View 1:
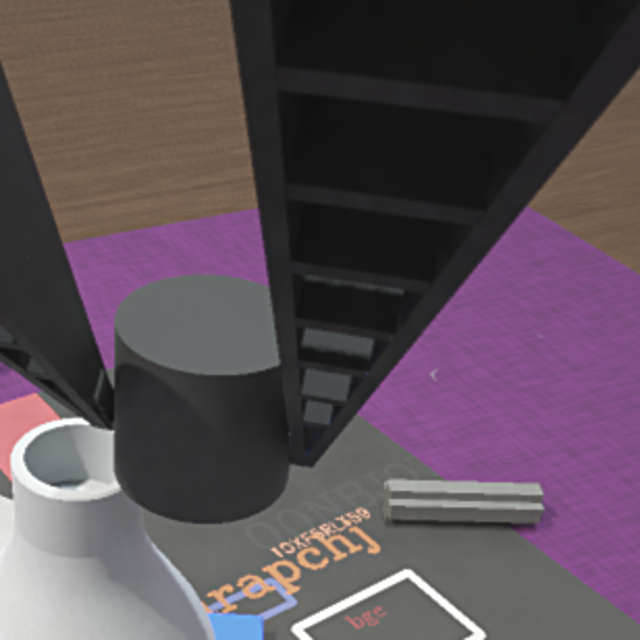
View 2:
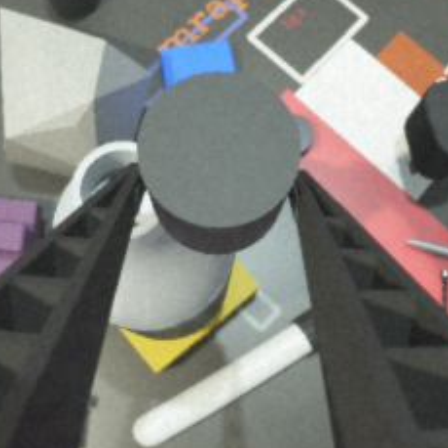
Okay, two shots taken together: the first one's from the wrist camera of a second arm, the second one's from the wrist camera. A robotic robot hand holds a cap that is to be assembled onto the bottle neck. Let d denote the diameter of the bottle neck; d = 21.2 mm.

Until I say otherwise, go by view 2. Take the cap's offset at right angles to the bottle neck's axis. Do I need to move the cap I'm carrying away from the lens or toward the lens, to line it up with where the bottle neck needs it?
I need to move it away from the lens.
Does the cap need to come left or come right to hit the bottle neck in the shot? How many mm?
Left, 19 mm
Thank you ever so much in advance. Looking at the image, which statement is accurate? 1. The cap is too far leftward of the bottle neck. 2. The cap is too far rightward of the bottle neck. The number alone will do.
2
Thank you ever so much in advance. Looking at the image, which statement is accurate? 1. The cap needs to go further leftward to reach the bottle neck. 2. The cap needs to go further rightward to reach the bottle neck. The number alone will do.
1
